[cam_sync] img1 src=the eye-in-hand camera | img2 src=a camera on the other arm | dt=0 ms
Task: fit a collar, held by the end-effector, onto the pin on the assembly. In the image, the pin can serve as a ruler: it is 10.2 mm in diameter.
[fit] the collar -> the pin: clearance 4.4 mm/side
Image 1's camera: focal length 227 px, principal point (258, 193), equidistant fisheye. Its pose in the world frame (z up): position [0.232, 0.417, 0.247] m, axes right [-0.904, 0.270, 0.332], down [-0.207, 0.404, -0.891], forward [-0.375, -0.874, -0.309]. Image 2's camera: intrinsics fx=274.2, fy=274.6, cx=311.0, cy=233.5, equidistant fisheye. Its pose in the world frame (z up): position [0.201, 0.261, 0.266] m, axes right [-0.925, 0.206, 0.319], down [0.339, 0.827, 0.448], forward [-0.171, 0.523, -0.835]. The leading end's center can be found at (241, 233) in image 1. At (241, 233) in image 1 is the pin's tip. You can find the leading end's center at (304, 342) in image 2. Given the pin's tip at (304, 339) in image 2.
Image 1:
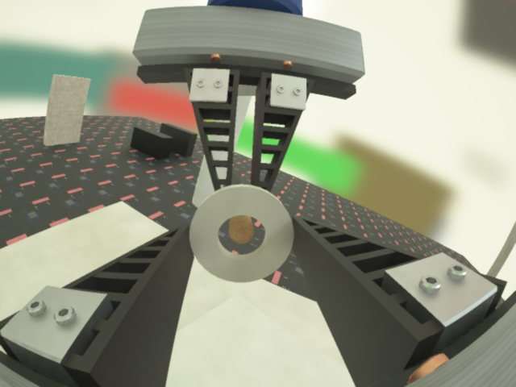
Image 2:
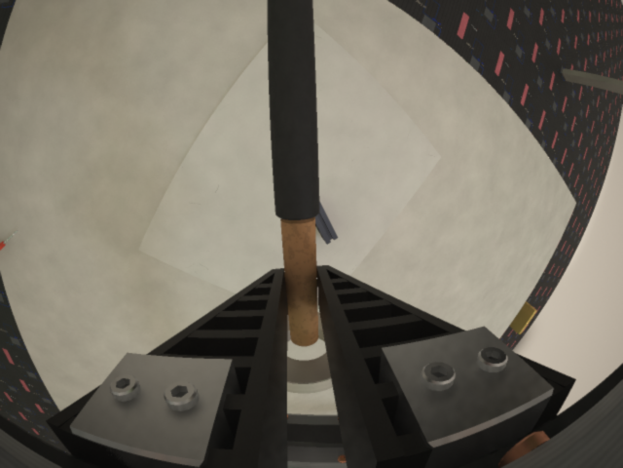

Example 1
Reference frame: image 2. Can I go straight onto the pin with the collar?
Yes. It's lined up and straight, so slide it straight on.
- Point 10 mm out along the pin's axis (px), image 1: (242, 243)
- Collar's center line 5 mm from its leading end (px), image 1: (242, 238)
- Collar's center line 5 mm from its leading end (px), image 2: (305, 351)
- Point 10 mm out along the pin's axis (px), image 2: (305, 358)
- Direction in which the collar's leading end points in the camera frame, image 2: [-0.03, -0.94, -0.34]
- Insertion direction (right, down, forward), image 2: [-0.03, -0.94, -0.34]
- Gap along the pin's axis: 1.0 mm
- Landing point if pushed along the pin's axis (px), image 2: (304, 340)
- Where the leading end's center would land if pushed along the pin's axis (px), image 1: (241, 232)
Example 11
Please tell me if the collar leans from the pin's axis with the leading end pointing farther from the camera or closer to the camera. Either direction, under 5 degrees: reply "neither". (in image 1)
neither
